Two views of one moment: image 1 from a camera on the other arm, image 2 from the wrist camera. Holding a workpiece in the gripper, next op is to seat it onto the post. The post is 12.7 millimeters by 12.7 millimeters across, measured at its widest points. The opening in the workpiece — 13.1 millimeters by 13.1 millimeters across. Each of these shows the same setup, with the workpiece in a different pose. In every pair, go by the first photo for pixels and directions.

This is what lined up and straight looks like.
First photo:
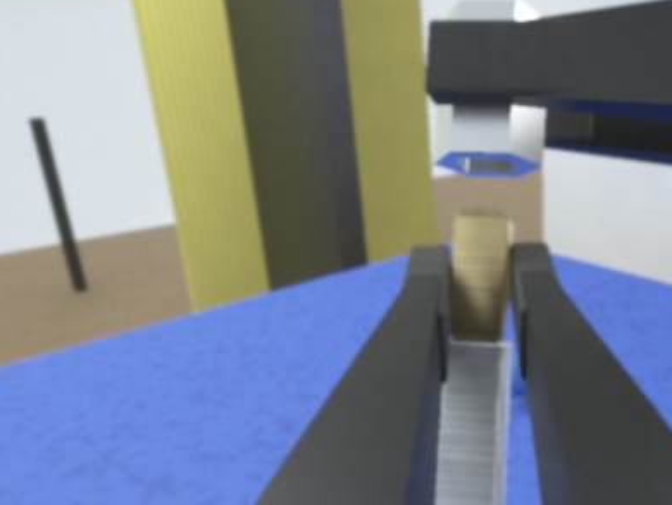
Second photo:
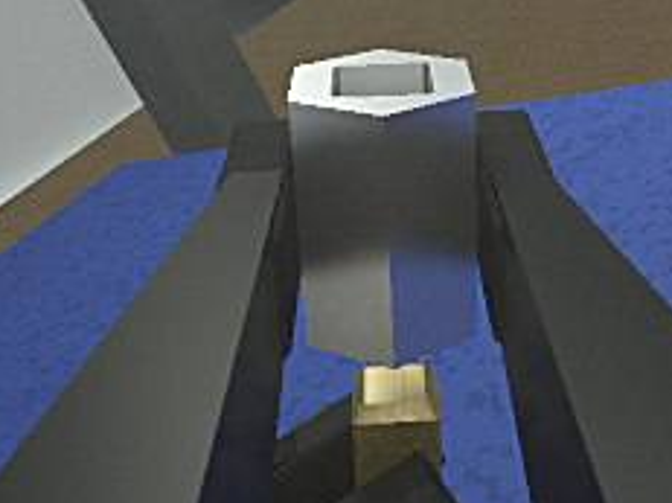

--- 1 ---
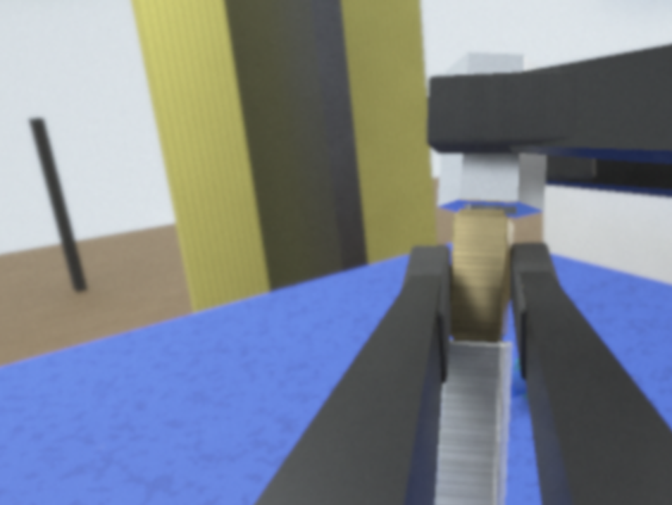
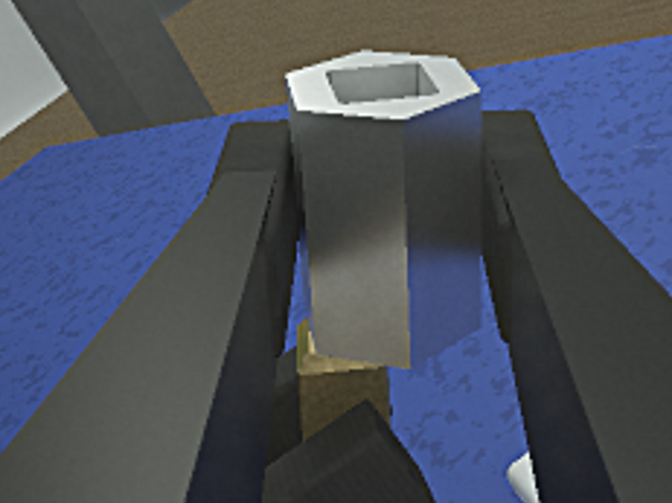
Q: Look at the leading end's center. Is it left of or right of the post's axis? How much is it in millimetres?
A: right, 1 mm

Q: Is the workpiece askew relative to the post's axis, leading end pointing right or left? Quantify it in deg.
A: 0.0 degrees

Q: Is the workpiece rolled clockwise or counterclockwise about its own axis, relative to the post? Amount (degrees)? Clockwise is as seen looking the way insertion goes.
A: counterclockwise, 5.9 degrees

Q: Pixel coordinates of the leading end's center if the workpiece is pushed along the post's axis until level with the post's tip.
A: x=490, y=217

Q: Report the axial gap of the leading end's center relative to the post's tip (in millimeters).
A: 2 mm

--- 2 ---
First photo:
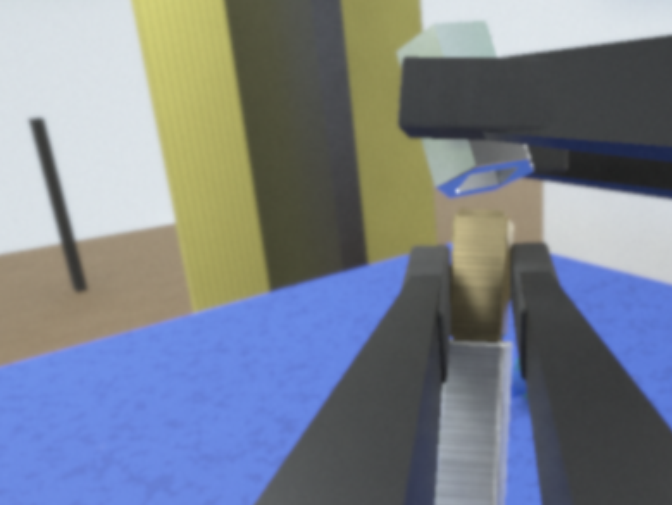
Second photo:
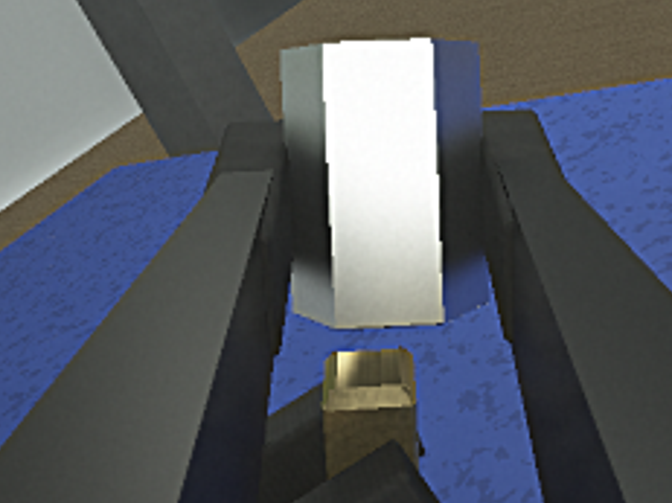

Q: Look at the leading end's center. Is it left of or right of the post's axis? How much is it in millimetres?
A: 0 mm

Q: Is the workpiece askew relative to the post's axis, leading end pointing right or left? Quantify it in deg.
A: right, 19.0 degrees

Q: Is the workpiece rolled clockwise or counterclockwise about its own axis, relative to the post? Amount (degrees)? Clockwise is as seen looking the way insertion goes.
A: counterclockwise, 28.4 degrees

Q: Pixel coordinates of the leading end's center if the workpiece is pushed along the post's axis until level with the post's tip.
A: x=485, y=214

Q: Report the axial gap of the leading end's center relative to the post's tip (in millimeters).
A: 9 mm

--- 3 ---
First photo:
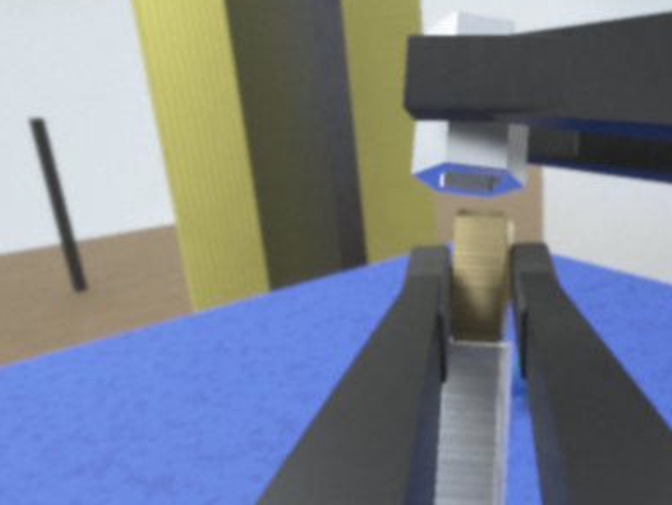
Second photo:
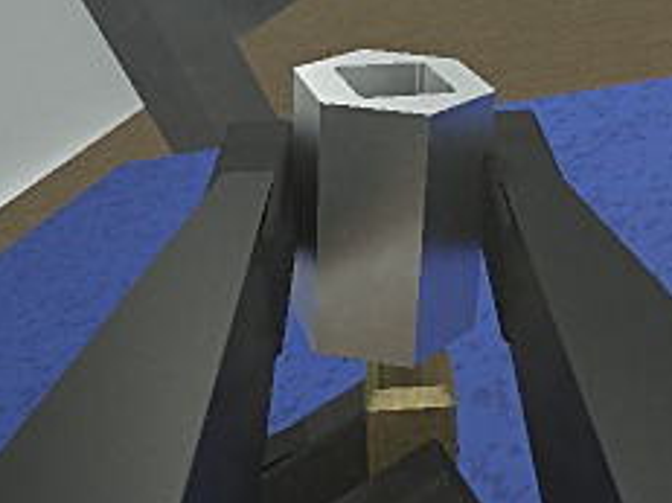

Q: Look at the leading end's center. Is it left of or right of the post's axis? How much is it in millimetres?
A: left, 4 mm

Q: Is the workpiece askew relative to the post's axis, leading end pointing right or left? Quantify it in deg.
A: left, 0.9 degrees

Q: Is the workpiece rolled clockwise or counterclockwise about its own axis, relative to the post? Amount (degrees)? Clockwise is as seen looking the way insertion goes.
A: counterclockwise, 17.4 degrees

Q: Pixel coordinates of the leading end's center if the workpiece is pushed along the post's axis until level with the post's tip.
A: x=467, y=209

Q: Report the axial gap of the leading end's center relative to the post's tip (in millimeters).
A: 7 mm

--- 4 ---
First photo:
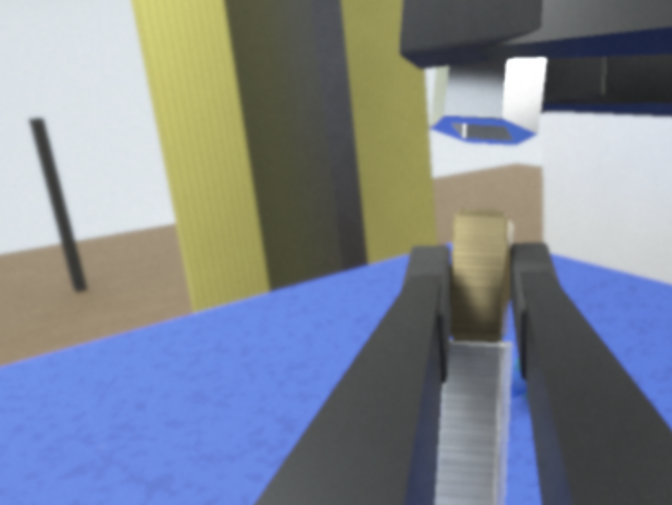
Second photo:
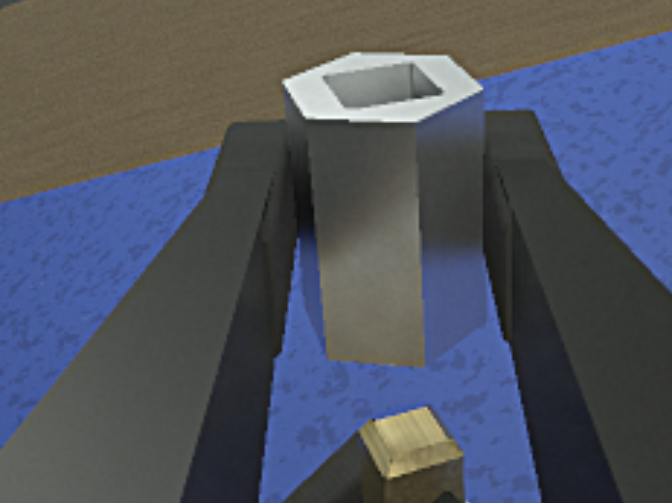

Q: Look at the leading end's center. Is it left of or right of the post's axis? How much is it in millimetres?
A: left, 1 mm

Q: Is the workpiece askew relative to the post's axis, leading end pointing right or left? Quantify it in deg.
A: left, 2.5 degrees

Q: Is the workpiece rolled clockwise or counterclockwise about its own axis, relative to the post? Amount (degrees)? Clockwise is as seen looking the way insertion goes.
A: clockwise, 2.1 degrees

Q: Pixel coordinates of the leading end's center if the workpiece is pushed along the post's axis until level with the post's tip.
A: x=479, y=211

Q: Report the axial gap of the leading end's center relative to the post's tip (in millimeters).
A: 19 mm

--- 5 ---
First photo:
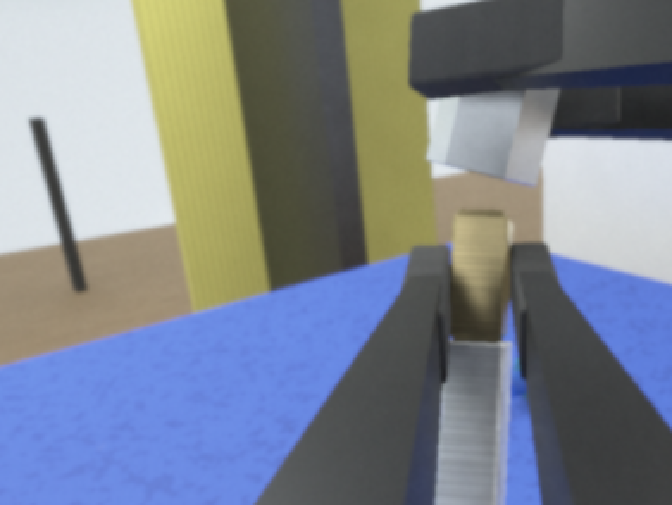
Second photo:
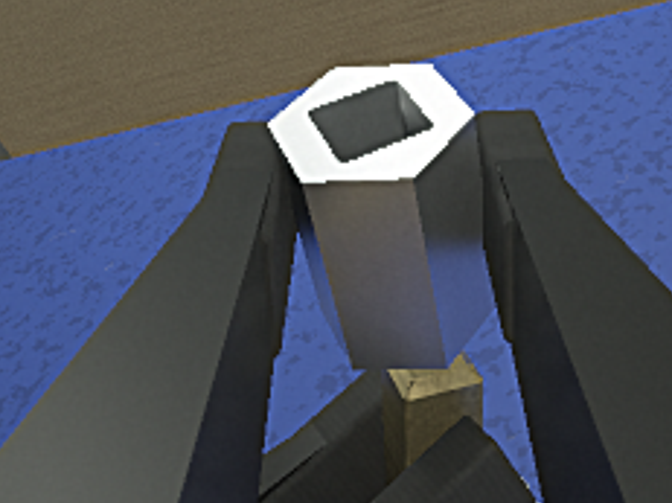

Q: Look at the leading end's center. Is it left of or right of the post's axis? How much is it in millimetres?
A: left, 1 mm

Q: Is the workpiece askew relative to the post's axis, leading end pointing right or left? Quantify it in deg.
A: left, 10.1 degrees

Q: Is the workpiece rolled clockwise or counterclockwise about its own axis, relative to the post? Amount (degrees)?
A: counterclockwise, 3.9 degrees

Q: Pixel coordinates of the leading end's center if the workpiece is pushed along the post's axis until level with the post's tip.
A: x=478, y=210

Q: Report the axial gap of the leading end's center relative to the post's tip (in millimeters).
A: 9 mm
